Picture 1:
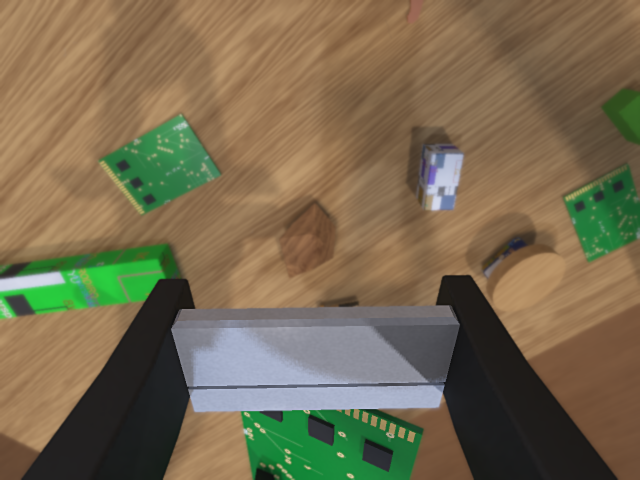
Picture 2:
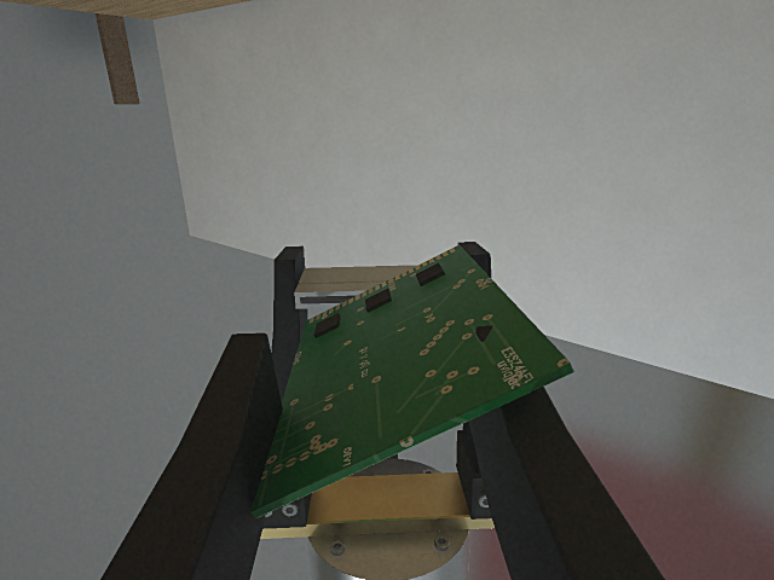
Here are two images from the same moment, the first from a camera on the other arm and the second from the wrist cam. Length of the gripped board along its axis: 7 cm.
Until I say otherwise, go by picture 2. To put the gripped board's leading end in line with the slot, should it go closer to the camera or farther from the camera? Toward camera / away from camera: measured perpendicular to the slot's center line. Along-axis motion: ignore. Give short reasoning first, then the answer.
Picture 2: leading end at [382, 285], slot at [384, 298]
Picture 1: leading end at [319, 388], slot at [317, 399]
Let g be the gap along the axis, d the offset away from picture 2's camera, and s the offset to the right in picture 2
s ≈ -0.1 mm
In picture 2 it looks -3.5 mm out along the axis: 0.36 g + 0.93 d = -3.5
In picture 1 it looks -2.3 mm out along the axis: 0.59 g + 0.81 d - 0.06 s = -2.3
Solving: g = 2.7 mm, d = -4.8 mm
Final answer: farther
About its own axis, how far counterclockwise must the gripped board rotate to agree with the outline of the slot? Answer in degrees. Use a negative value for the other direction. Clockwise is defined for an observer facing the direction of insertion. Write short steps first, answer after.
Across its leading end, its midline runs from [308, 322] to [458, 247]
Matched to the slot, that would run from [297, 288] to [466, 282]
So it's rolled about 26° counterclockwise
Final answer: -26
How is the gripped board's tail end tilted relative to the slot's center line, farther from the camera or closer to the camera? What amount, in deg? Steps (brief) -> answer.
If it were straight, the gripped board would be seen about 19° from end-on
It's seen about 17° from end-on
Its tail end leans 19 - 17 = 2° closer to the camera, so its leading end points farther from the camera
Final answer: closer, 2°
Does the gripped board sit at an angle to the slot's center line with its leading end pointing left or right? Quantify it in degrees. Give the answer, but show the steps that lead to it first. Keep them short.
Leading end at [382, 285]
50 mm back along its center line: [396, 372]
If it were straight, that would be at [392, 382]
The difference has a component of 4.7 px right
At about 5.86 px/mm, that's 4.7 / 5.86 = 0.8 mm
Its tail end leans asin(0.8 / 50) = 1° that way, so its leading end points left
Final answer: left, 1°
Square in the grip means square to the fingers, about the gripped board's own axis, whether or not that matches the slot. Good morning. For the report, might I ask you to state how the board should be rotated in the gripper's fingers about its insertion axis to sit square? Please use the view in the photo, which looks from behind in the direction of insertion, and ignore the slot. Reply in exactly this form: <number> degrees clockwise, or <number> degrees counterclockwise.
26 degrees clockwise
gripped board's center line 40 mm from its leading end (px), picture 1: [317, 476]
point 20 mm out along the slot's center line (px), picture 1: [317, 453]
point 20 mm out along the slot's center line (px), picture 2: [387, 327]
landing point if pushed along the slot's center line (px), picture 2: [382, 282]
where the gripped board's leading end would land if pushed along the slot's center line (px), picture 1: [319, 380]
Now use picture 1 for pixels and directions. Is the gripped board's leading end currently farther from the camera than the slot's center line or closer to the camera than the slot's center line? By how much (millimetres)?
farther, 4.7 mm
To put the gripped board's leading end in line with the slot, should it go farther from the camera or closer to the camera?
closer
